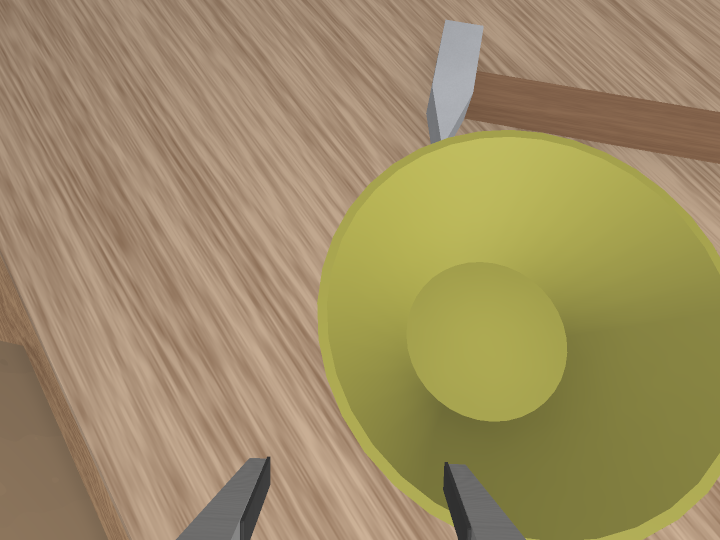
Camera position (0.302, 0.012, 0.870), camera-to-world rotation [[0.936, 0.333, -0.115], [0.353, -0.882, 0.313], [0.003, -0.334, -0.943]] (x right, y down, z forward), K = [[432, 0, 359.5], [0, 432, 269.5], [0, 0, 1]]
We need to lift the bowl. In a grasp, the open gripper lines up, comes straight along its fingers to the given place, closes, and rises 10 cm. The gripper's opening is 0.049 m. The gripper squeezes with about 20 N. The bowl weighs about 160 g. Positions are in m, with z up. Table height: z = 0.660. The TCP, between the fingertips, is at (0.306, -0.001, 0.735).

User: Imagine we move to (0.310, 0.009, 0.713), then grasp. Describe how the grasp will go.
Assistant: It swings in the fingers, since they grip too far from its center of mass.

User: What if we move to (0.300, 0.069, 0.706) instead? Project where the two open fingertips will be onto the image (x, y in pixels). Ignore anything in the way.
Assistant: (343, 277) and (466, 281)
